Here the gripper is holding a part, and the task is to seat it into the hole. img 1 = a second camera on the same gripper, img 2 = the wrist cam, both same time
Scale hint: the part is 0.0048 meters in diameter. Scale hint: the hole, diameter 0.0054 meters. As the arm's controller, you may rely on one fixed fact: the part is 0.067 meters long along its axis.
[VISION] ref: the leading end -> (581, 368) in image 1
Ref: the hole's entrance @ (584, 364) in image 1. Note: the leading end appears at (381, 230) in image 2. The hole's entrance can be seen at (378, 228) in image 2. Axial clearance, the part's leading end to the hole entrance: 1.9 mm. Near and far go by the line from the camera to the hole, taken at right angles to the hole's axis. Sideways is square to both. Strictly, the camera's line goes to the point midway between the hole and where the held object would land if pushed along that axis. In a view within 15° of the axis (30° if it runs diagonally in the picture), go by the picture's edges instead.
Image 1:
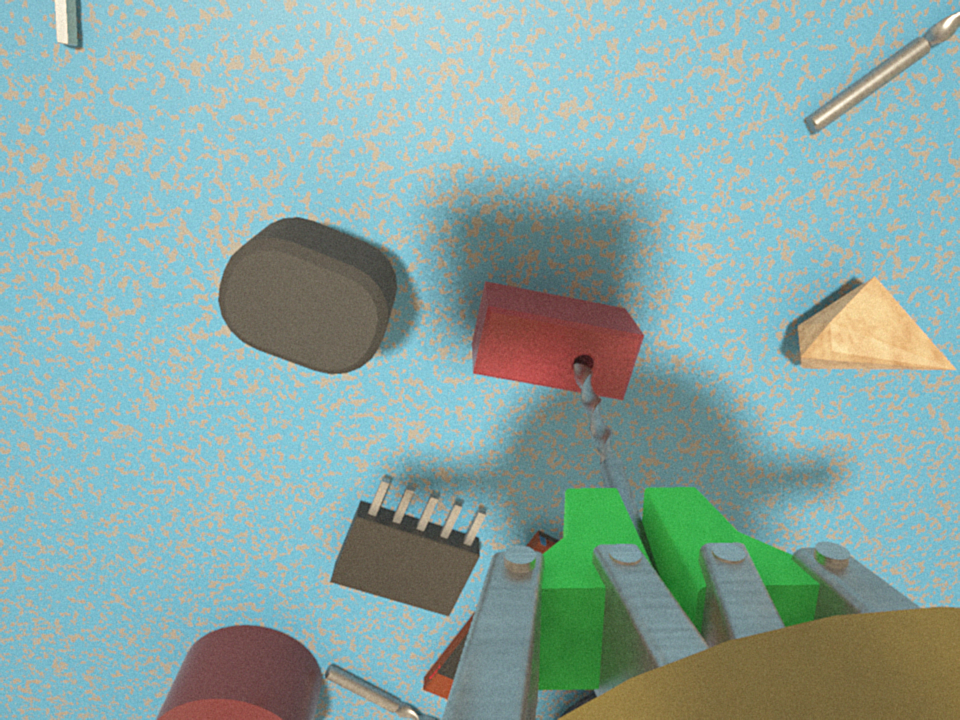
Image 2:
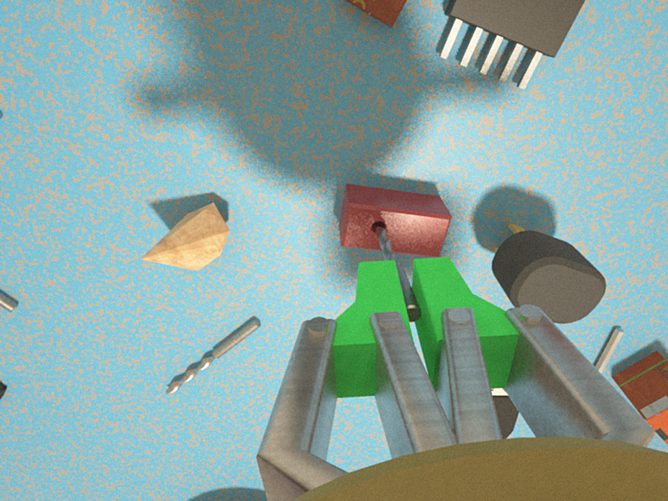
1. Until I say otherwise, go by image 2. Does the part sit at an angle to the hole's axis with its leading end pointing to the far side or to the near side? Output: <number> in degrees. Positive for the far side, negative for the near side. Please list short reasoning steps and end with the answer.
Leading end at (381, 230)
50 mm back along its center line: (401, 285)
If it were straight, that would be at (401, 306)
The difference has a component of 20.0 px to the near side
At about 2.89 px/mm, that's 20.0 / 2.89 = 6.9 mm
Its rear end leans asin(6.9 / 50) = 8° that way, so its leading end points to the far side
So: 8
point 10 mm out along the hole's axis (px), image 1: (591, 381)
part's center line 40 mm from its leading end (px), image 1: (613, 474)
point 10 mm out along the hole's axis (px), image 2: (381, 240)
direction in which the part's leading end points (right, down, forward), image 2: [-0.01, -0.35, 0.94]
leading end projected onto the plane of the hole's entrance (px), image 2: (381, 227)
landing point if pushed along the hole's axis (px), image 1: (580, 365)
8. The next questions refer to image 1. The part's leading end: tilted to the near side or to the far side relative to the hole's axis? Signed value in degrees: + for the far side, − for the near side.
-7
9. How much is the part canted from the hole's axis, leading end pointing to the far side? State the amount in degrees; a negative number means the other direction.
-7
